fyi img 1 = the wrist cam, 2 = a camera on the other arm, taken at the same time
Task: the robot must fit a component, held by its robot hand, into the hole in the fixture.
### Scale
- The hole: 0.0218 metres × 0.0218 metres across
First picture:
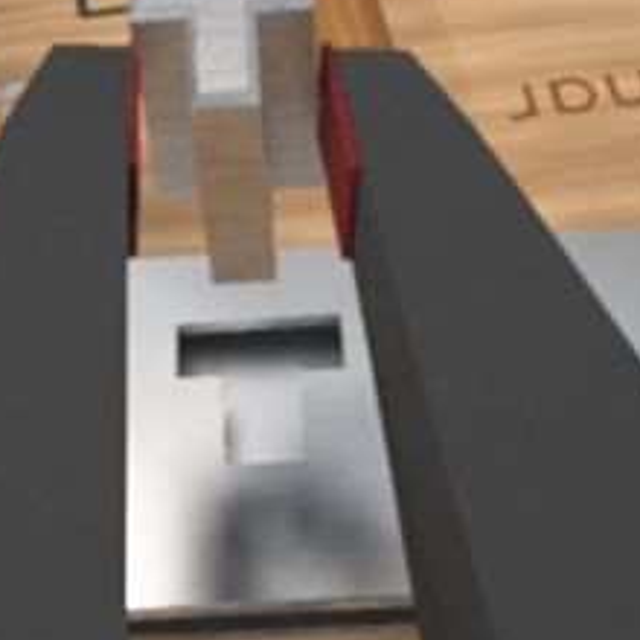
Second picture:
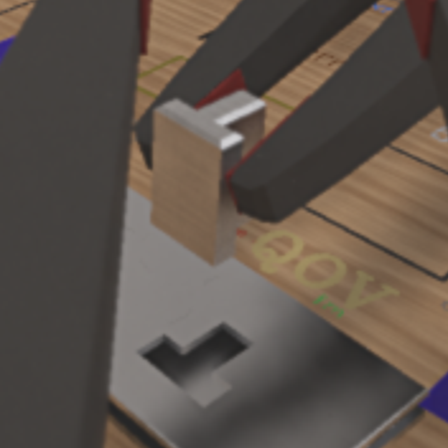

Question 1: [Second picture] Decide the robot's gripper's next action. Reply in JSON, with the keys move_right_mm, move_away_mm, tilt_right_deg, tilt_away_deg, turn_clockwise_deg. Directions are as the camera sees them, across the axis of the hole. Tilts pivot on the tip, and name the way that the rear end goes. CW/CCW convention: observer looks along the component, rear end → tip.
{"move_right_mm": -0.3, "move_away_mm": -0.3, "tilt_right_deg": 0, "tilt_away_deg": 0, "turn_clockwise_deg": 0}
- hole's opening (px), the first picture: (261, 388)
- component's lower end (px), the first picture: (242, 222)
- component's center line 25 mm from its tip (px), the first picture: (224, 65)
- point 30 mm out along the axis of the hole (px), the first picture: (244, 237)
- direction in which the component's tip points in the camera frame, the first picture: [0.12, 0.70, 0.70]
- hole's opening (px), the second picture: (204, 355)
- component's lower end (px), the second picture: (214, 230)
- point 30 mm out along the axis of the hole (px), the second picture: (211, 244)
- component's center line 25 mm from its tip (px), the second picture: (220, 129)
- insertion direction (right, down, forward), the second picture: [-0.05, 0.92, 0.38]
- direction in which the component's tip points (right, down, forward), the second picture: [-0.05, 0.92, 0.38]
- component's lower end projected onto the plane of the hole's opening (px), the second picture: (206, 354)
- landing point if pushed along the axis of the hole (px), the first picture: (261, 391)
